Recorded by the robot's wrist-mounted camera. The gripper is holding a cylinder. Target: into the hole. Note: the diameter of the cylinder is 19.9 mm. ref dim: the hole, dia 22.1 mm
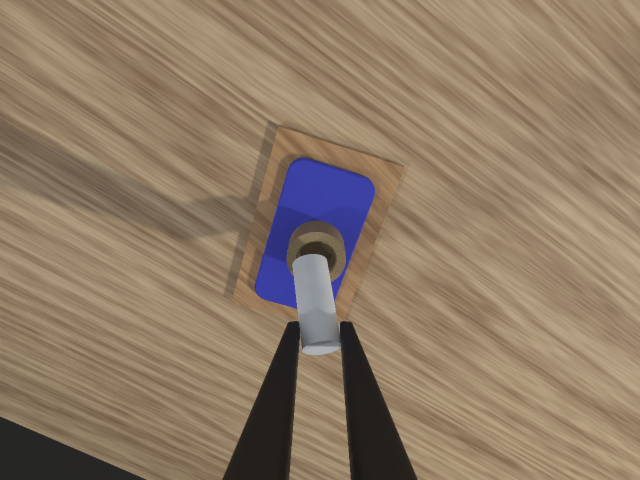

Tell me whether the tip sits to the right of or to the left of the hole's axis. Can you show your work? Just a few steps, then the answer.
Tip at [309, 263], hole at [316, 259]
Gap along the axis ≈ 8.1 mm
Pushed straight in, it lands at [310, 257]
Its miss has a component of 6.0 px to the left
Scale that way ≈ 1.69 px/mm
Offset = 6.0 / 1.69 = 3.6 mm
Answer: left
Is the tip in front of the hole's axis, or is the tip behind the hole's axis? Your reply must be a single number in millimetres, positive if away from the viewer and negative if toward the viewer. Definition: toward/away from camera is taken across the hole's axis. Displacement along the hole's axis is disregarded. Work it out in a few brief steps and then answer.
Tip at [309, 263], hole at [316, 259]
Gap along the axis ≈ 8.1 mm
Pushed straight in, it lands at [310, 257]
Its miss has a component of 1.7 px toward the viewer
Scale that way ≈ 1.54 px/mm
Offset = 1.7 / 1.54 = 1.1 mm
Answer: -1.1
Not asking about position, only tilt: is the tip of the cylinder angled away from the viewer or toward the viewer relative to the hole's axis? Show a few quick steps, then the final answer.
If it were straight, the cylinder would be seen about 26° from end-on
It's seen about 59° from end-on
Its back end leans 59 - 26 = 33° away from the viewer, so its tip points toward the viewer
Answer: toward
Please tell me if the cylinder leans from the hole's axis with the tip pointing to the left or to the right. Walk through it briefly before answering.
Tip at [309, 263]
30 mm back along its center line: [316, 311]
If it were straight, that would be at [308, 289]
The difference has a component of 9.2 px to the right
At about 1.95 px/mm, that's 9.2 / 1.95 = 4.7 mm
Its back end leans asin(4.7 / 30) = 9° that way, so its tip points to the left
Answer: left
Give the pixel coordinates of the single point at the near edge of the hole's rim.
[316, 242]
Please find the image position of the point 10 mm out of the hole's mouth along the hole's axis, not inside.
[316, 267]
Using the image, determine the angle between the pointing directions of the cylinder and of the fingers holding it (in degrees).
34 deg
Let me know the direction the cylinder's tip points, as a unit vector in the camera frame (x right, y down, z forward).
[-0.14, -0.82, 0.56]
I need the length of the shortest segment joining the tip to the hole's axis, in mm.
3.7 mm
